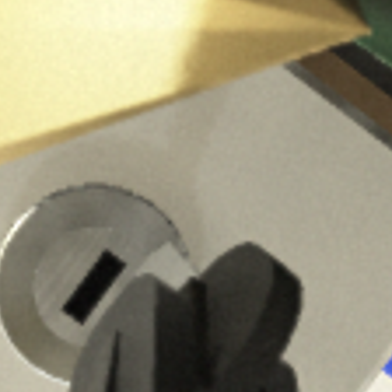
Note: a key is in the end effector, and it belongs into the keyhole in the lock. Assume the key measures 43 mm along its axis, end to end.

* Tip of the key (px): (151, 270)
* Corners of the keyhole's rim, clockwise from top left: (105, 248), (127, 264), (82, 325), (60, 309)
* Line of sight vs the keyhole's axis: 12.5°
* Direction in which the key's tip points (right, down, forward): [-0.17, -0.07, 0.98]
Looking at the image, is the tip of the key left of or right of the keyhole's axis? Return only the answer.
Right
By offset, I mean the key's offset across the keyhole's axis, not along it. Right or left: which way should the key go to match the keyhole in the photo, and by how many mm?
Left, 7 mm
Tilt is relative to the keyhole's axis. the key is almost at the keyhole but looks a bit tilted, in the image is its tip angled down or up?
its tip is angled up.
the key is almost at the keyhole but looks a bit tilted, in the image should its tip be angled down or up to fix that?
its tip should be angled down.
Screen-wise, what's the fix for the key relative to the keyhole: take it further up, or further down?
Take it further down on the screen.
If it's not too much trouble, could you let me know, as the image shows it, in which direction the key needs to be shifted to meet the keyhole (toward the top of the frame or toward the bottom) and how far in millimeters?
Toward the bottom of the frame, 2 mm
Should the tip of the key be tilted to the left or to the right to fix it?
The tip should be tilted to the right.
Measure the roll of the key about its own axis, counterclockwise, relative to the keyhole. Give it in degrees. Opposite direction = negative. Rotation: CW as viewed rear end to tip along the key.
-0.5
